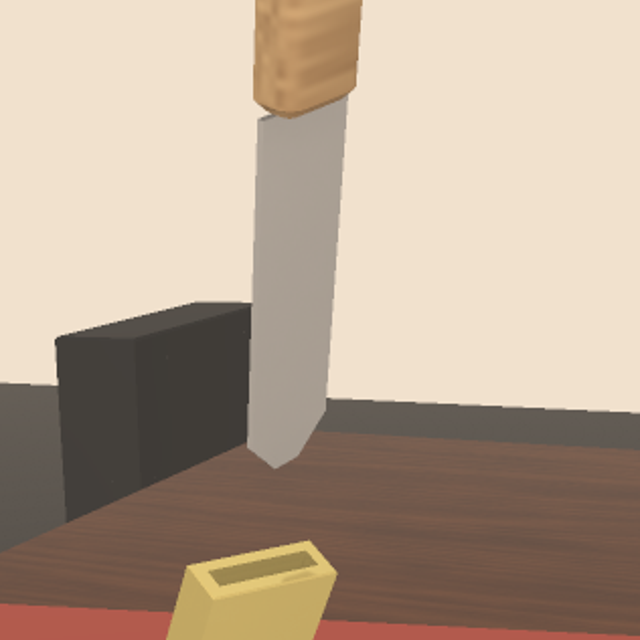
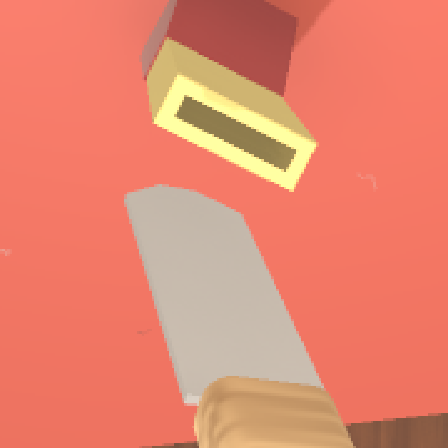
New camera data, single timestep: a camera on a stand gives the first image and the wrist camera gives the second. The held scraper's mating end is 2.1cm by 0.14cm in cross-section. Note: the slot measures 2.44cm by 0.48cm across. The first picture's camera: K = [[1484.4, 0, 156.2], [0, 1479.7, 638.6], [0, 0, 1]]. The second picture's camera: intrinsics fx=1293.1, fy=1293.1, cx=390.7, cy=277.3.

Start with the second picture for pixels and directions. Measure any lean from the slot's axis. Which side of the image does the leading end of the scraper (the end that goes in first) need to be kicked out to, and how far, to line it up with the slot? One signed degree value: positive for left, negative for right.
-6°
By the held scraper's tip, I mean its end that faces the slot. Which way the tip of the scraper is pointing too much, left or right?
It points too much to the left.
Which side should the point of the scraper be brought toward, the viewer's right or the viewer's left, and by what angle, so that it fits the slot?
The viewer's right, 6°
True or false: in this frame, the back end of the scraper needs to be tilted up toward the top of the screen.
True
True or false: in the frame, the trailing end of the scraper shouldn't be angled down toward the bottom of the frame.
True
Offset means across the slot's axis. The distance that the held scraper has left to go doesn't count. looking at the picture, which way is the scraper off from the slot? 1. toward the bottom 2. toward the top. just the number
1
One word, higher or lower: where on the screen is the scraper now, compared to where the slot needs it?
lower
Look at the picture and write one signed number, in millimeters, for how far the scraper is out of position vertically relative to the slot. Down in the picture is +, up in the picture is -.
+6.6 mm
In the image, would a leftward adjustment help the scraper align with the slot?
No
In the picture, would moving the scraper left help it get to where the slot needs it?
No
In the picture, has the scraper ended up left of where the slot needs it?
Yes
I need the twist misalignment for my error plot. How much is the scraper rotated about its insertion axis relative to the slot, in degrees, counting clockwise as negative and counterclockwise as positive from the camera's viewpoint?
13°
